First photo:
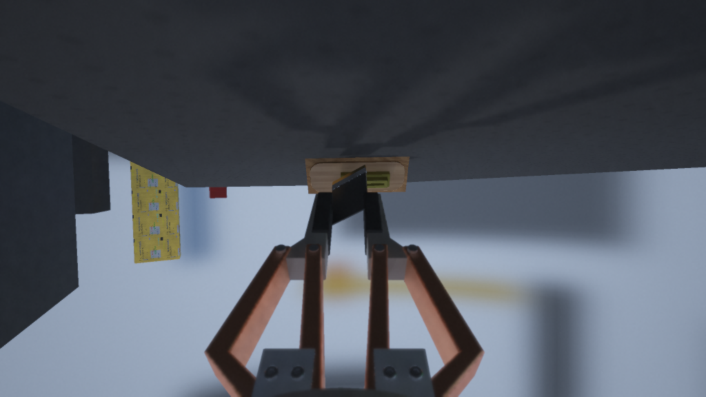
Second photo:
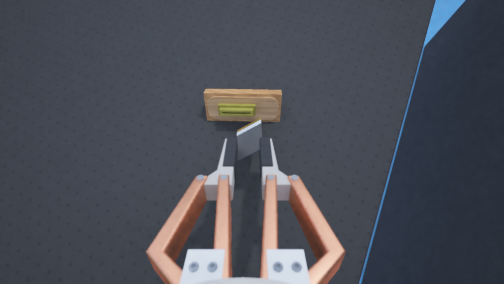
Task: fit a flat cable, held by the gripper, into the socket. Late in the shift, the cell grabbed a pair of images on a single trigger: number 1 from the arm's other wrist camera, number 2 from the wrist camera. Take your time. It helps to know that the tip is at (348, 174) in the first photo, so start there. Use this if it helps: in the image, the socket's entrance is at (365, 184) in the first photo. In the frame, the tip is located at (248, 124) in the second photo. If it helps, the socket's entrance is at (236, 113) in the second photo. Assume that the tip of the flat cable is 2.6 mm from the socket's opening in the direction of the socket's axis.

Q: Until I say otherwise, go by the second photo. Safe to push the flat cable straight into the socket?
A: Not yet. Swing the flat cable's rear end 2.2° to the left, pivoting on its tip. Turn it 31.9° clockwise, as seen from its rear end. Move the flat cable 13.5 mm to the left and 8.7 mm nearer to the camera. Then push it straight in.

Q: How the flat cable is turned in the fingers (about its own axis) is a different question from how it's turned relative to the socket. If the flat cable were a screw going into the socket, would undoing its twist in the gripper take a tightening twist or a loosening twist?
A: It would take a tightening twist of 31.9 degrees.

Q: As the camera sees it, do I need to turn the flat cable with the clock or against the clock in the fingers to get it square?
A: with
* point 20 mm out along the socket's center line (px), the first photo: (368, 200)
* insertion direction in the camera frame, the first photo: [-0.04, -0.56, 0.83]
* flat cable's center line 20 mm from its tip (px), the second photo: (248, 135)
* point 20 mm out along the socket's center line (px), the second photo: (234, 124)
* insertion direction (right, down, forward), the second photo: [0.04, -0.58, 0.82]
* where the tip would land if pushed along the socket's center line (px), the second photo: (249, 123)
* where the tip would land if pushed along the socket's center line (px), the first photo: (348, 172)
